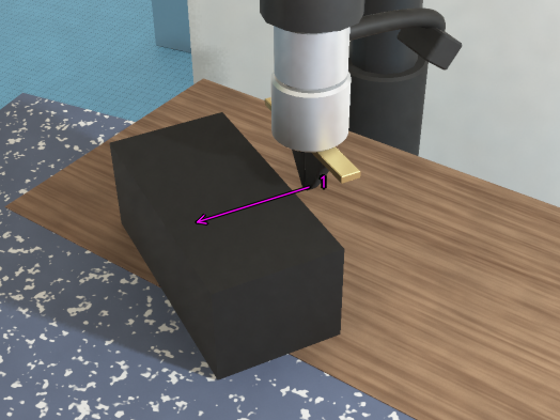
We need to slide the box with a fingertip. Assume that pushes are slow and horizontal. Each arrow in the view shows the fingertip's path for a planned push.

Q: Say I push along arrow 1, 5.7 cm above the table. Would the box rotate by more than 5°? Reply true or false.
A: false
